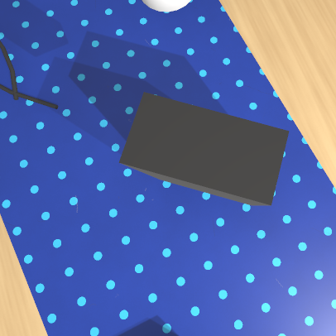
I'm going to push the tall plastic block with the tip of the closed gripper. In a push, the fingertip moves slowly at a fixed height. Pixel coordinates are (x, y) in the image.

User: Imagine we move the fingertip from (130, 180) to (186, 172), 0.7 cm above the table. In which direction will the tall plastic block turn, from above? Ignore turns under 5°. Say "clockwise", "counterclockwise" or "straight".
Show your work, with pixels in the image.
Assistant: In the image, it goes mostly right.
The center of mass is at (209, 161). Projected to the push's height, it's at (211, 168).
The push's line passes through the center of mass.
Pushing right, through the center of mass, slides it with almost no turn.
Answer: straight
